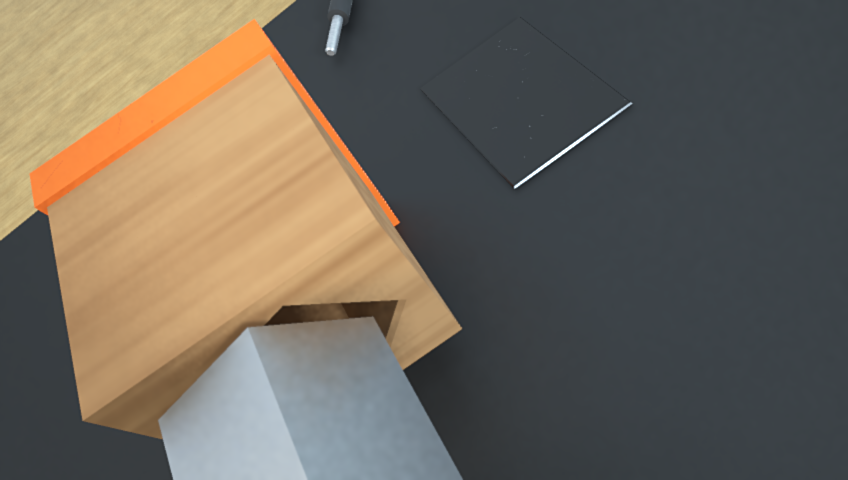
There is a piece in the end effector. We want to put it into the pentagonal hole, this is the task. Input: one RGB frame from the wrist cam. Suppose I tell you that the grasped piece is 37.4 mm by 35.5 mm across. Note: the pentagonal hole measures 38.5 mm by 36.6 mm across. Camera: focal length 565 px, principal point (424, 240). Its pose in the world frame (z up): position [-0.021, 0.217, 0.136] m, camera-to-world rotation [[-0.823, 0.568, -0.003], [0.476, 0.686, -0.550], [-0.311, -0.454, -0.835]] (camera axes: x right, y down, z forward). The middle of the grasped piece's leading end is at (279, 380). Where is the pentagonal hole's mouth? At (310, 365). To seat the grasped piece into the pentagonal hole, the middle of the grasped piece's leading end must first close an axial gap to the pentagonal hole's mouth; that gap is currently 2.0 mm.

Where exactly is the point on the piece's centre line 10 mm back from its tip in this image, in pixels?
(300, 430)
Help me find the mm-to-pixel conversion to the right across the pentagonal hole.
5.6
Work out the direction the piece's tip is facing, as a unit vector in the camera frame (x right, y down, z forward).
[-0.47, -0.70, 0.53]
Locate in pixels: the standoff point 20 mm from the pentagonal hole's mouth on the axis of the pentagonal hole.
(355, 463)
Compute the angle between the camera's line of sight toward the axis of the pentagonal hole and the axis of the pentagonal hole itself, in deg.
62
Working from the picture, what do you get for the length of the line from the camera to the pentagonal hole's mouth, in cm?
10.9 cm
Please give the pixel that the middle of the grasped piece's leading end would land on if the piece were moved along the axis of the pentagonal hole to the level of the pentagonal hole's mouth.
(276, 370)
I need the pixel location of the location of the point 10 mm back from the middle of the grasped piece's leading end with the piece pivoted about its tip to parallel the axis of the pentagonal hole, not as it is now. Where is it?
(300, 430)
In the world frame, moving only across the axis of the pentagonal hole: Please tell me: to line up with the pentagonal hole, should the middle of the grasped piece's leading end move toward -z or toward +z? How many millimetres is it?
5.6 mm -z
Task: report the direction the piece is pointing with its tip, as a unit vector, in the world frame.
[-0.01, -1.00, 0.02]
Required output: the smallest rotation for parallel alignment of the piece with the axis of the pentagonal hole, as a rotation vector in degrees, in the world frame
[1, 0, 1]
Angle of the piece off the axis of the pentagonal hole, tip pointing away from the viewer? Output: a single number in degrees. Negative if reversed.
-1
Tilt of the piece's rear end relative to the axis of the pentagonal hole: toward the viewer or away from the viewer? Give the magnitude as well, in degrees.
1° away
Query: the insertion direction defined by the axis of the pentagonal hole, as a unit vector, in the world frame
[0.00, -1.00, 0.00]
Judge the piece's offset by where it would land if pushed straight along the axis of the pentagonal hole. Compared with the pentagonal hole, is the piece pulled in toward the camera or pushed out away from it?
Pulled in
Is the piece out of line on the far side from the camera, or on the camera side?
On the camera side, 3.8 mm.
